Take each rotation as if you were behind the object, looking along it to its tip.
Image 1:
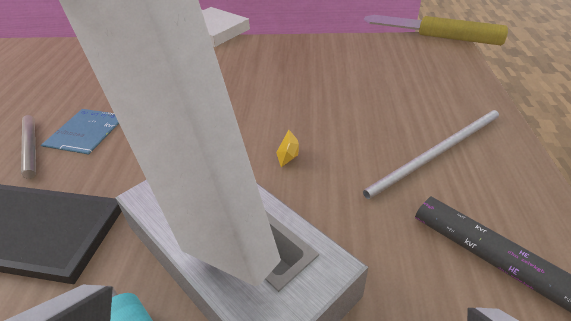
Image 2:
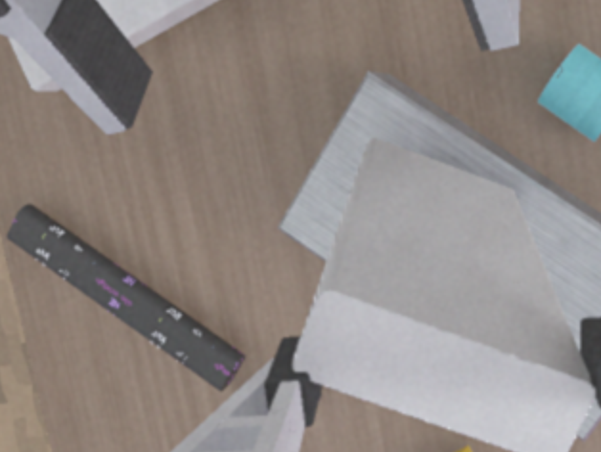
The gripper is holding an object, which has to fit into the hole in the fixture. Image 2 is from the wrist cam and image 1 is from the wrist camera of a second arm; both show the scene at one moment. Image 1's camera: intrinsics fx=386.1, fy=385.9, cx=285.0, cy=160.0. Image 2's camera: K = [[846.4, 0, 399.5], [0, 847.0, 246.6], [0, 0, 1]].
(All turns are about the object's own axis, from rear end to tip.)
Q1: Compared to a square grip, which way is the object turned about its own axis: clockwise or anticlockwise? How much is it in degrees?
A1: Clockwise, 25°
